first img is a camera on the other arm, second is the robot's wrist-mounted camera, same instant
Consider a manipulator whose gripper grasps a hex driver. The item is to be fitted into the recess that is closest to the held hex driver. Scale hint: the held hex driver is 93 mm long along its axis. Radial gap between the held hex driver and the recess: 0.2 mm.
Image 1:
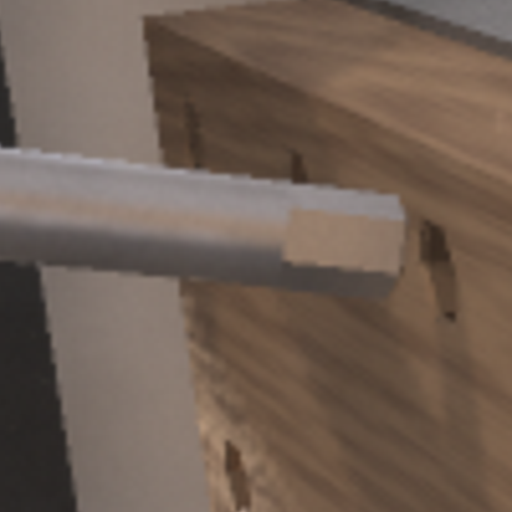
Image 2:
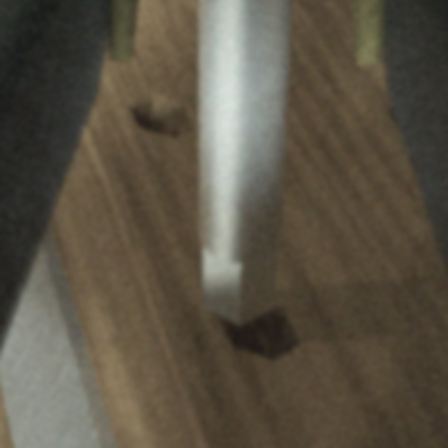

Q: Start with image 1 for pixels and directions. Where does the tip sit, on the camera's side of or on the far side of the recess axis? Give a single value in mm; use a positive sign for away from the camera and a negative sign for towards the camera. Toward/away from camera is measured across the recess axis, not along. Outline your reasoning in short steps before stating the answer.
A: Image 1: tip at (398, 248), recess at (438, 275)
Image 2: tip at (239, 294), recess at (262, 327)
Let g be the gap along the axis, d the offset away from image 1's camera, and s the offset downward in image 1
s ≈ -2.8 mm
In image 1 it looks 2.8 mm out along the axis: 0.96 g + 0.29 d = 2.8
In image 2 it looks -3.4 mm across the axis (right is positive): 0.71 d + 0.71 s = -3.4
Solving: g = 3.5 mm, d = -2.0 mm
Answer: -2.0

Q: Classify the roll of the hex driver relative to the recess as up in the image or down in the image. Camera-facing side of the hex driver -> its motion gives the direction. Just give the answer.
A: Down

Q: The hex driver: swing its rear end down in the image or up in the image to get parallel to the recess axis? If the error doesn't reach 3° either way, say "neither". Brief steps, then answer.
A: Tip at (398, 248)
30 mm back along its center line: (17, 205)
If it were straight, that would be at (24, 315)
The difference has a component of 109.4 px up in the image
At about 12.75 px/mm, that's 109.4 / 12.75 = 8.6 mm
Its rear end leans asin(8.6 / 30) = 17° that way, so its tip points down in the image
Answer: Down

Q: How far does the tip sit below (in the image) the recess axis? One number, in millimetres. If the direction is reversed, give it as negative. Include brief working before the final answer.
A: Tip at (398, 248), recess at (438, 275)
Gap along the axis ≈ 3.6 mm
Pushed straight in, it lands at (439, 241)
Its miss has a component of 32.8 px up in the image
Scale that way ≈ 11.78 px/mm
Offset = 32.8 / 11.78 = 2.8 mm
Answer: -2.8

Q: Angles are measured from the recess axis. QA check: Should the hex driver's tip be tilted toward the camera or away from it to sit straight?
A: The tip should be tilted 3° away from the camera.

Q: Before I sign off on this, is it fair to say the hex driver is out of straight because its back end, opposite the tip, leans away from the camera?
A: Yes
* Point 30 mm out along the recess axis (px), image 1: (73, 342)
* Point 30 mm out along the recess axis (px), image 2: (332, 97)
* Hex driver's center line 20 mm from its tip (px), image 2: (242, 162)
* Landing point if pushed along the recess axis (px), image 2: (232, 320)
